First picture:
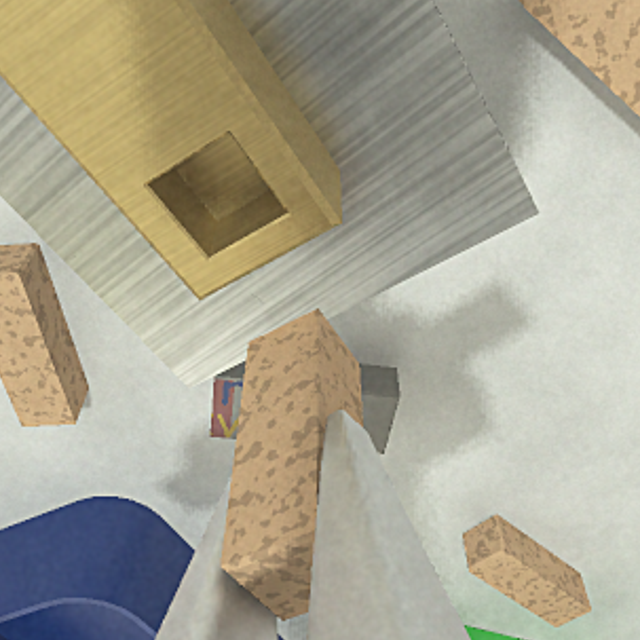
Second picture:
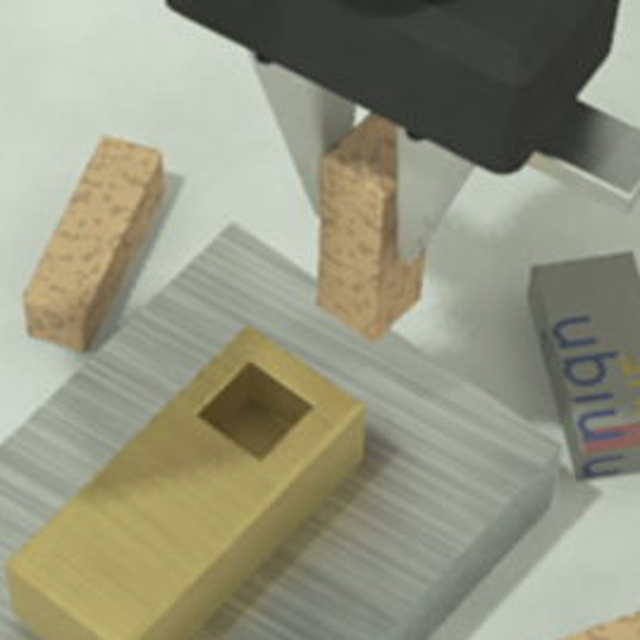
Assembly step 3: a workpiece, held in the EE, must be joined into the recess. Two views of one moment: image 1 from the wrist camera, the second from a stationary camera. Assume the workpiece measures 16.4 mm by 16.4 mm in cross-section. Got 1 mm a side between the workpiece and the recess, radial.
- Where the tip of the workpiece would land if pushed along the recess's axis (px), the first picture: (305, 335)
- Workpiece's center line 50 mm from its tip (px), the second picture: (377, 163)
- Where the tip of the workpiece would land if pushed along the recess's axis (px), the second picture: (367, 316)
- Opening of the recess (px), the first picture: (218, 200)
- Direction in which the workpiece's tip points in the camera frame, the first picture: [0.00, -0.61, 0.79]
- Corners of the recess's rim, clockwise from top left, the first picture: (146, 185), (228, 134), (287, 214), (208, 259)
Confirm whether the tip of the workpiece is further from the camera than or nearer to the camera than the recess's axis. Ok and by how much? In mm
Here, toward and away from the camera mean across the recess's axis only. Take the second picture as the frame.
Further, 25.3 mm
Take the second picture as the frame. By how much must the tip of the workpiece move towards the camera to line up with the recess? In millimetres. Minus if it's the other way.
25.3
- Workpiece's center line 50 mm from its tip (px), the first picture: (298, 558)
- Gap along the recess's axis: 5.0 mm
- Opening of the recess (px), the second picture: (255, 408)
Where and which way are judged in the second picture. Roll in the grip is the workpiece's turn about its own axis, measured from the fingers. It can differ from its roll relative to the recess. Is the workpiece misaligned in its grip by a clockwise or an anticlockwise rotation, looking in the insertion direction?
Clockwise
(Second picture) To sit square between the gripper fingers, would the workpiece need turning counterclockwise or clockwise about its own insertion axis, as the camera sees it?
Counterclockwise
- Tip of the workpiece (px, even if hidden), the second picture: (368, 303)
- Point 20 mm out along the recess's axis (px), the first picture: (204, 257)
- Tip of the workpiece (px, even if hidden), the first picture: (304, 350)
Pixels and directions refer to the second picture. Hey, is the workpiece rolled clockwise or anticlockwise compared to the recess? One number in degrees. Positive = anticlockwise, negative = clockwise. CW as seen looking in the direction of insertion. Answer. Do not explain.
-1
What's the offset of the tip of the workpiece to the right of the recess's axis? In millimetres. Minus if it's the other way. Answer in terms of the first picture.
19.9
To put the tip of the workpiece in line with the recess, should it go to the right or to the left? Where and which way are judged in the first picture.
Left
